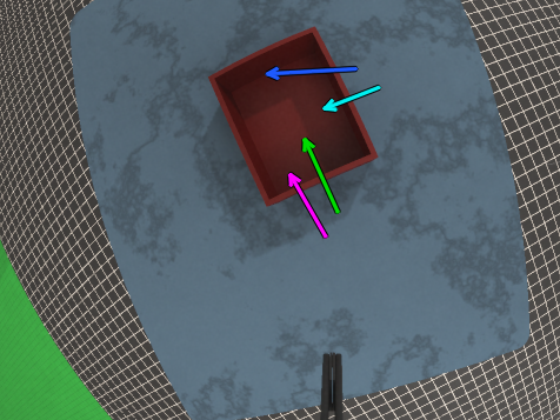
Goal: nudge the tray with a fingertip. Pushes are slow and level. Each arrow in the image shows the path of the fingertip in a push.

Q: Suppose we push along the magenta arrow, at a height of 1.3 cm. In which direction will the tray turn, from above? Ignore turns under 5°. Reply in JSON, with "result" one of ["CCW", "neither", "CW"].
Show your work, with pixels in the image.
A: The push goes from (325, 236) to (290, 174).
In the image, it goes mostly up.
The center of mass is at (294, 119).
The push's line passes left of the center of mass.
Pushing up, left of the center of mass, turns it clockwise.
Answer: {"result": "CW"}
